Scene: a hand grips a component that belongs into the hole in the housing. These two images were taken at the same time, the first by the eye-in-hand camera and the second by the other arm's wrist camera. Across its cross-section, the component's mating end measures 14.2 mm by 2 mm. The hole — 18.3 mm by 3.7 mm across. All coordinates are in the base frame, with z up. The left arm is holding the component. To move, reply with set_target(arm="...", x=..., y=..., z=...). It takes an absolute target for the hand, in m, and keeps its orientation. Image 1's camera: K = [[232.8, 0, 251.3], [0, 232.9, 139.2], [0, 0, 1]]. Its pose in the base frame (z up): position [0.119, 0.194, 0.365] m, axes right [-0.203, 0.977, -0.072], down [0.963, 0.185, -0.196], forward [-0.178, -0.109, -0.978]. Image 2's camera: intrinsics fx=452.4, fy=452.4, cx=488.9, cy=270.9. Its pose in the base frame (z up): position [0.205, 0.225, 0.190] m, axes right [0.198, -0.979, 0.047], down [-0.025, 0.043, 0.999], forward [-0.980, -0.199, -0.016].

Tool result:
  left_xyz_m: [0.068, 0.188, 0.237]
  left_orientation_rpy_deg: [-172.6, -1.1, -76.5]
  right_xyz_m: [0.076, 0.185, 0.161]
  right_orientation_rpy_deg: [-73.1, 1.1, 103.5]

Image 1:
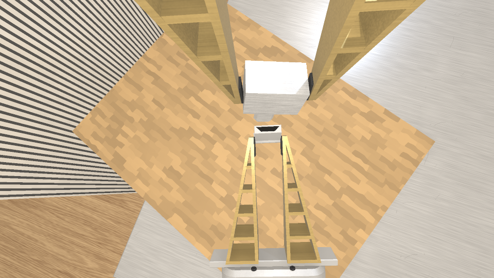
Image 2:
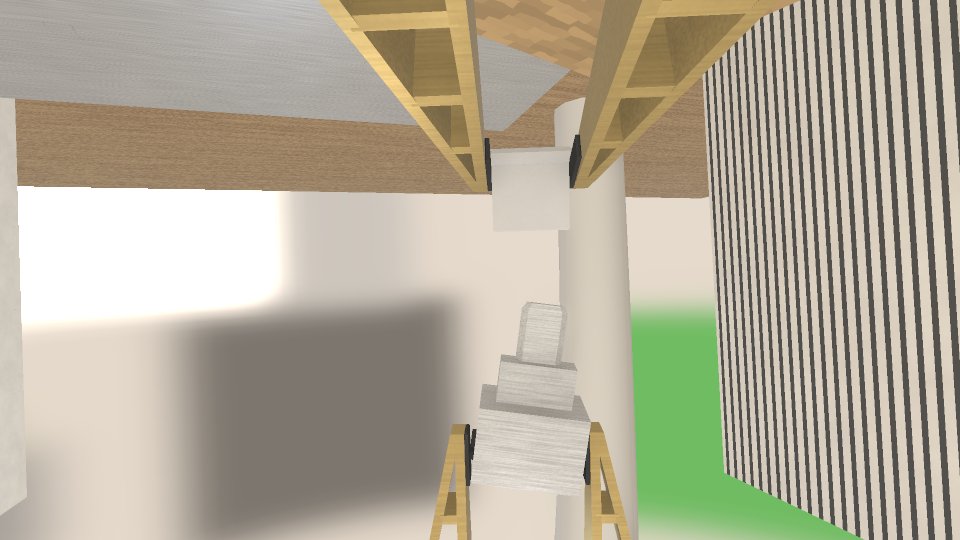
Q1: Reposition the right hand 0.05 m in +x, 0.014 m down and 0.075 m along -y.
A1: set_target(arm="right", x=0.126, y=0.110, z=0.147)

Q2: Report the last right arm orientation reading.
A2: [-73.1, 1.1, 103.5]
